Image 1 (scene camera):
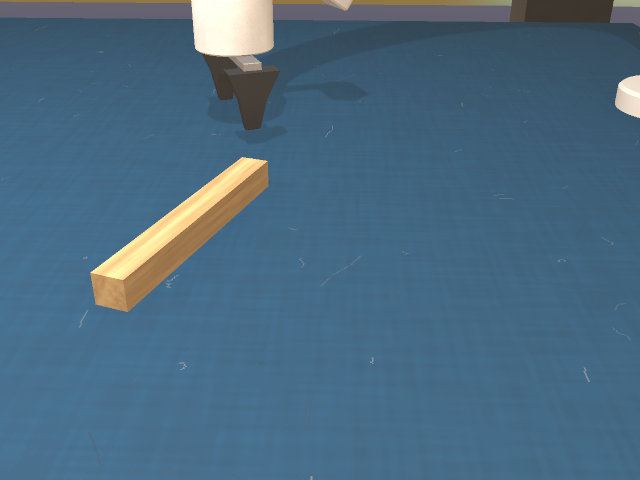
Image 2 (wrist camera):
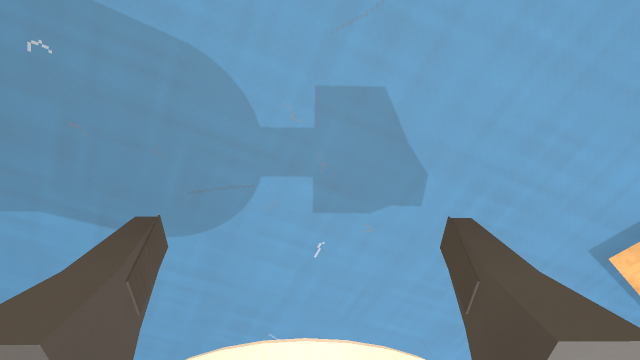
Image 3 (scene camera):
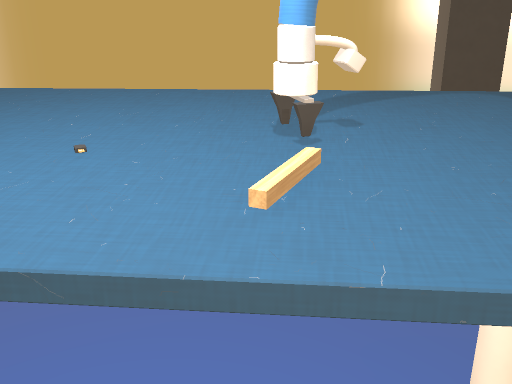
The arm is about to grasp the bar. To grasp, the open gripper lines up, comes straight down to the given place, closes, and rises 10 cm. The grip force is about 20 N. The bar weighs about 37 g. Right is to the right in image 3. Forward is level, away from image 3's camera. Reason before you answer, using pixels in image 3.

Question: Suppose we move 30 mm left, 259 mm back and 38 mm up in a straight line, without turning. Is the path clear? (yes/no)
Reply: Path of the gripper's tip: (294, 129) to (283, 153)
Height above the table: 15 mm to 53 mm
Nothing is in the way.
Answer: yes
